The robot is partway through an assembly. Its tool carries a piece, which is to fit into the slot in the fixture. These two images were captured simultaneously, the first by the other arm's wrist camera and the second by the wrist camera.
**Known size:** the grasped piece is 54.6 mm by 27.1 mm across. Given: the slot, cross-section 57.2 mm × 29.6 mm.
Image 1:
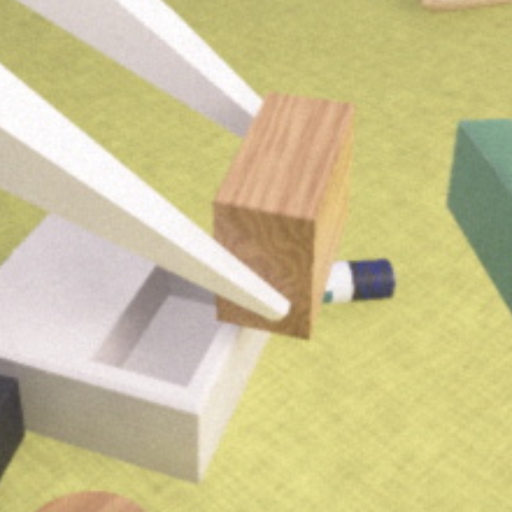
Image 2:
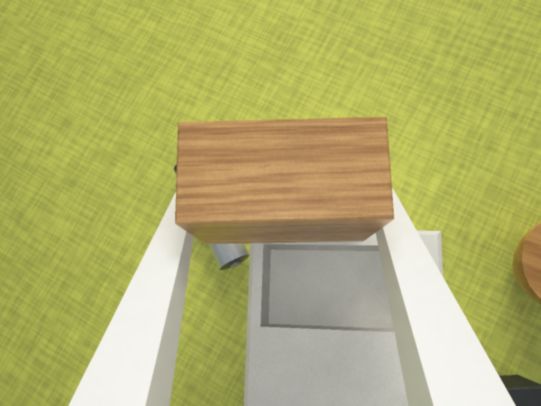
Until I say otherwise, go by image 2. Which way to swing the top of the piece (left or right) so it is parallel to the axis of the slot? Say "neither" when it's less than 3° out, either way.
left
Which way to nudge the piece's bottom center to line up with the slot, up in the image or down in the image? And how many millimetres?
28.3 mm down
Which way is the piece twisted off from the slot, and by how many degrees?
Counterclockwise, 2.6°
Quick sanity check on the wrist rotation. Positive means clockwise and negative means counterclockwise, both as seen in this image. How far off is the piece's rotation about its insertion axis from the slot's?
-2.6°
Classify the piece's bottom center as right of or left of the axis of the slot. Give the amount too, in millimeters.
19.4 mm left
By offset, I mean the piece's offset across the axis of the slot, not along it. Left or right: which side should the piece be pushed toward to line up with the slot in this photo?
right
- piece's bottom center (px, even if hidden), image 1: [285, 267]
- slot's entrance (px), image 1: [176, 311]
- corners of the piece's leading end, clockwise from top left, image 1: [267, 205], [345, 220], [308, 340], [218, 321]
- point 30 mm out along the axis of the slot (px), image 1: [175, 229]
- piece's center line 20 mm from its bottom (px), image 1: [287, 217]
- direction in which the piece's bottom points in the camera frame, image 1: [0.04, 0.81, 0.59]
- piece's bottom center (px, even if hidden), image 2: [283, 204]
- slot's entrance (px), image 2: [341, 286]
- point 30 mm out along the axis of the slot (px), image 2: [342, 284]
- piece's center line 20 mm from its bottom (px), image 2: [283, 191]
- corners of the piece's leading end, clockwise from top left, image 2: [208, 170], [357, 167], [361, 239], [207, 242]
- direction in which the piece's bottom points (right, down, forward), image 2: [0.03, 0.21, 0.98]
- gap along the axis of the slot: 9.5 mm
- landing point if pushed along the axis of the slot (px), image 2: [286, 209]
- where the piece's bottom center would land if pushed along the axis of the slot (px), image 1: [284, 292]
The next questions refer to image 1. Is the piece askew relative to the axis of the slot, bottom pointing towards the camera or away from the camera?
away
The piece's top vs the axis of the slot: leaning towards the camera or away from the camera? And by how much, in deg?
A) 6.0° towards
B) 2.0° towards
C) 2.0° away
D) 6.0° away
A
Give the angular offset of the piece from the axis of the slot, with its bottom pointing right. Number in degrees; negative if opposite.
1.9
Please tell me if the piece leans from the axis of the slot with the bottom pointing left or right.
right
